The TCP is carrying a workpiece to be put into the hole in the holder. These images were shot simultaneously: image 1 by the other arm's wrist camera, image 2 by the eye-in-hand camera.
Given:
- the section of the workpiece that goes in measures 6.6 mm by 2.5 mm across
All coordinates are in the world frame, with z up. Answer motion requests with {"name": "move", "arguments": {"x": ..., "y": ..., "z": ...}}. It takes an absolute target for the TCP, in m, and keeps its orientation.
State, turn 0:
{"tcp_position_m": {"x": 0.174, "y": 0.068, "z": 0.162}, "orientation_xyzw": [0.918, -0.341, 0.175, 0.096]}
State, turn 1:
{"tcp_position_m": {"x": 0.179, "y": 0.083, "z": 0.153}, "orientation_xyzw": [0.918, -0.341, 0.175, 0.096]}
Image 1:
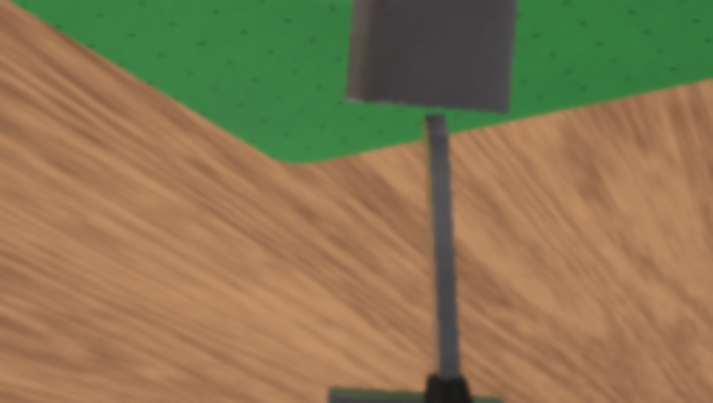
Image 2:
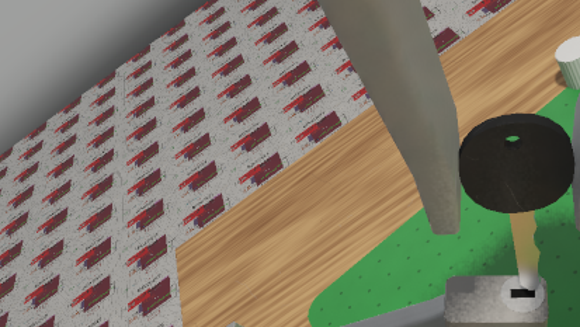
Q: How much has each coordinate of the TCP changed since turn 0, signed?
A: {"x": 0.005, "y": 0.015, "z": -0.009}
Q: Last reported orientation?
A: [0.918, -0.341, 0.175, 0.096]
